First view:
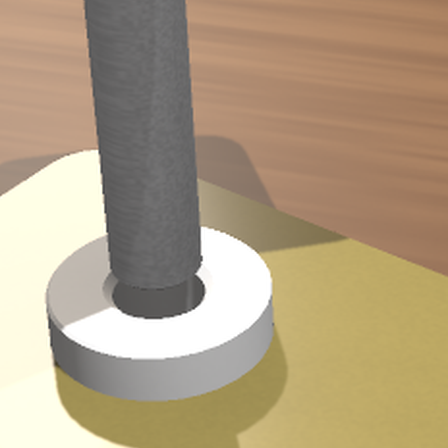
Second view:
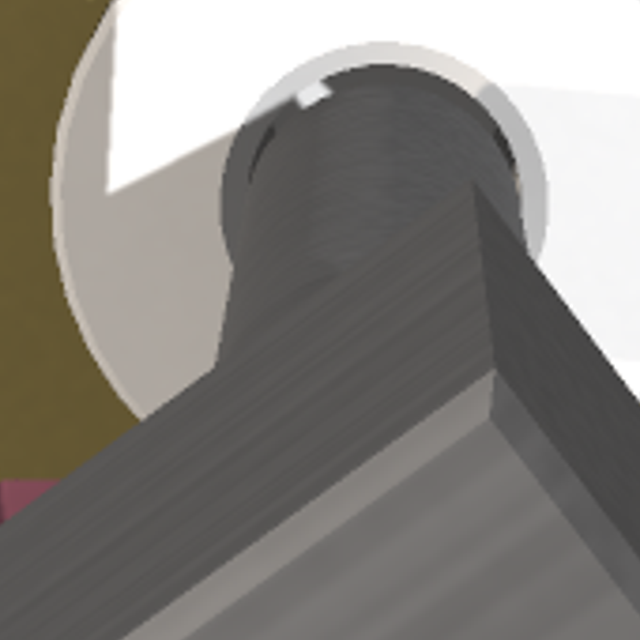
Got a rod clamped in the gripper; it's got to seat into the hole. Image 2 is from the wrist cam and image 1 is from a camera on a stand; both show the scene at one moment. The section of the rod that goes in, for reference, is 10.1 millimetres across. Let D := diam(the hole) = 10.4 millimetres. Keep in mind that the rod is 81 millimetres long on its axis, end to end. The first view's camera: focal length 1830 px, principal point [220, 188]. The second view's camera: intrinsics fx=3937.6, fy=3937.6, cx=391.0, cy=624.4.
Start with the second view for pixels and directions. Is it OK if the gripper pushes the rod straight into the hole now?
Yes. It's lined up and straight, so slide it straight in.
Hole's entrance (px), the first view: [158, 285]
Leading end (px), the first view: [156, 265]
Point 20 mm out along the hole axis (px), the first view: [145, 131]
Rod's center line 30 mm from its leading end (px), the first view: [136, 23]
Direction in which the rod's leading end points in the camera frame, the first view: [0.05, 0.84, 0.55]
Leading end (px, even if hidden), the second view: [382, 219]
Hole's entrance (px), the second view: [384, 206]
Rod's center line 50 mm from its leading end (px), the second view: [382, 597]
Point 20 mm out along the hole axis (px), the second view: [383, 317]
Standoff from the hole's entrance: 2.7 mm
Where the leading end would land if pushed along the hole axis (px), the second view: [382, 206]
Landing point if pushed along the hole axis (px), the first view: [158, 285]
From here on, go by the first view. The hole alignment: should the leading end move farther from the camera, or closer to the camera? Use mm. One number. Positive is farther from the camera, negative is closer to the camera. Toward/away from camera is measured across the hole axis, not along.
-0.1
